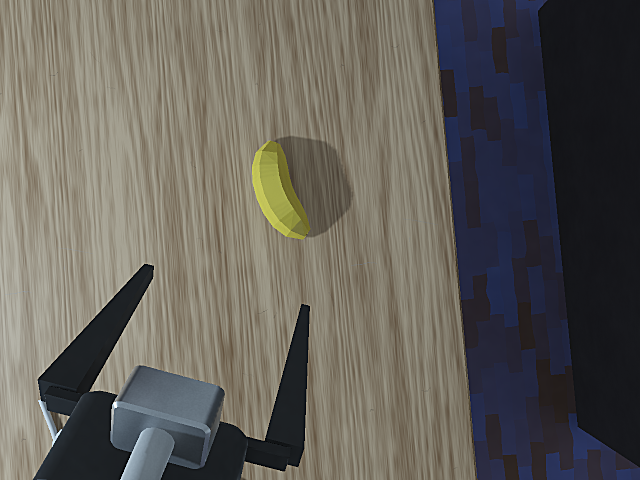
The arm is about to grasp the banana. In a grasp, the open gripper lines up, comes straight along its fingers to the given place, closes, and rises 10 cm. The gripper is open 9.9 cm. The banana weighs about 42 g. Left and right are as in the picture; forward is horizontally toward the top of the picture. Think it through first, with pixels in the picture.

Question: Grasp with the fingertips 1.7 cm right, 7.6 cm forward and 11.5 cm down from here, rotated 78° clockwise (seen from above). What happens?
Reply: Open fingertips: [265, 251] and [270, 135]
Their height above the table: 1.6 cm
Way in: clear.
The fingers overlap it by 1.3 cm from their tips.
They meet a corner or a slope.
That's too steep for friction to hold.
Answer: It slips out as the fingers close.
